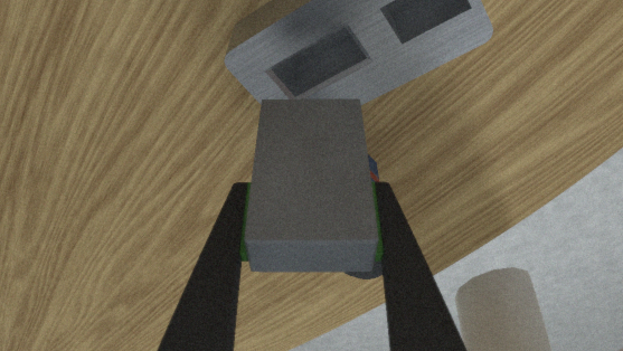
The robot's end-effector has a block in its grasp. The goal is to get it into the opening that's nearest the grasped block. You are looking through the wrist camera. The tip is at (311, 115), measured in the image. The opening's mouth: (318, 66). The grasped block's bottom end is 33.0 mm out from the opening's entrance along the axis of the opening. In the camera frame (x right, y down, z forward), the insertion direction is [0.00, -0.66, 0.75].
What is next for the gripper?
Twist the block 33 degrees counterclockwise, as seen from its rear end. Move the block 3.5 mm right. Then slide it straight in.
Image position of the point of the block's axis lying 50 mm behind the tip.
(311, 221)
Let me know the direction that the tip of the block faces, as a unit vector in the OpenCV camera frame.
[0.00, -0.66, 0.75]
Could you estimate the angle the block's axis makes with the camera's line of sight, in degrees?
39 degrees
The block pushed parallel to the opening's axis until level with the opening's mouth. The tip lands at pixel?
(310, 67)
